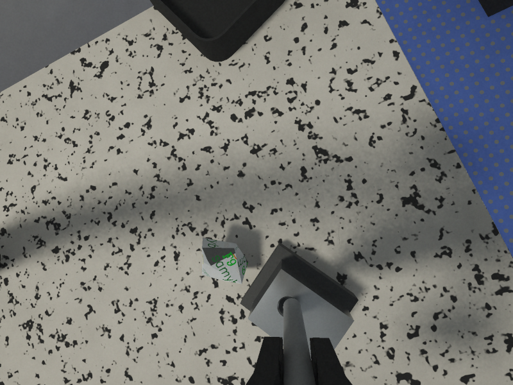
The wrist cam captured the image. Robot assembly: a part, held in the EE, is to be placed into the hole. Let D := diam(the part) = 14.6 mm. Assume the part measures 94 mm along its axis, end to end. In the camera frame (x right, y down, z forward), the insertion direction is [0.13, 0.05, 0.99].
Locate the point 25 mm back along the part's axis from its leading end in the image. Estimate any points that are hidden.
(293, 322)
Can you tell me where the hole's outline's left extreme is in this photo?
(278, 307)
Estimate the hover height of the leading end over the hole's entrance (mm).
0.5 mm
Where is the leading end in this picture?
(292, 307)
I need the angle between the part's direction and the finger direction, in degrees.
3 deg
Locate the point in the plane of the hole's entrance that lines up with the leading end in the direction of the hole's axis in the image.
(292, 306)
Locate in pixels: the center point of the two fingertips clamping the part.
(297, 358)
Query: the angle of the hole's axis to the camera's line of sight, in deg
25 deg
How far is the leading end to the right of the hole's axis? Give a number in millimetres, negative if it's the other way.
3.3
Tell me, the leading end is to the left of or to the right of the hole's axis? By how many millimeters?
Right, 3.3 mm
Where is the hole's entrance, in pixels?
(288, 307)
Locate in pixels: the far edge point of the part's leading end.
(292, 316)
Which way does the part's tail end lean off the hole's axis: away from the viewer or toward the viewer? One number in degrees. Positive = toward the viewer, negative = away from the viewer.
2
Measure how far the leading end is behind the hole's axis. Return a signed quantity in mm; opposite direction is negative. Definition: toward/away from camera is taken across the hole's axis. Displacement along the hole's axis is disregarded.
-0.3
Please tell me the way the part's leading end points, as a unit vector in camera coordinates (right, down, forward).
[0.12, 0.09, 0.99]
